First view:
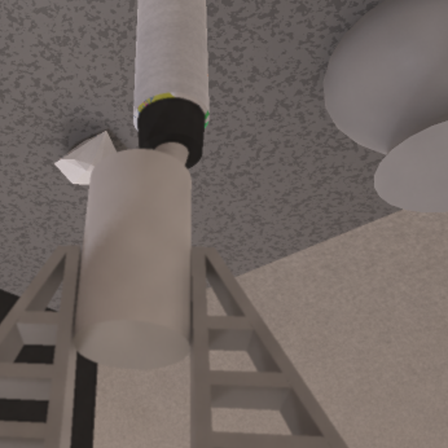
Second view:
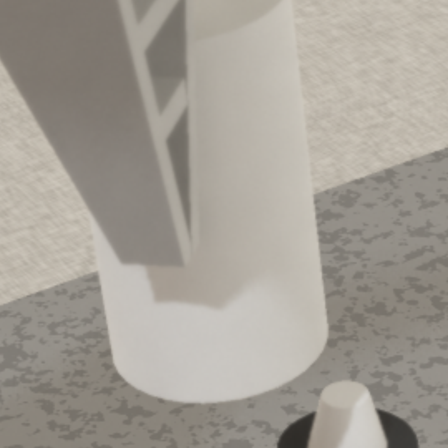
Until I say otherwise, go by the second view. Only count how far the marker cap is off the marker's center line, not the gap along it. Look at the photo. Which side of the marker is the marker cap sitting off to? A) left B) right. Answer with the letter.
A

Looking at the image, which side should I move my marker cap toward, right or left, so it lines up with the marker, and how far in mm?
Right, 10.4 mm

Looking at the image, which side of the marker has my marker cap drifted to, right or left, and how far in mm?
Left, 10.4 mm

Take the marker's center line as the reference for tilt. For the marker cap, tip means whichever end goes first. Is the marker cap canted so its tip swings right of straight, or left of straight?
Right

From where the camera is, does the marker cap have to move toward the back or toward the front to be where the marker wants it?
back
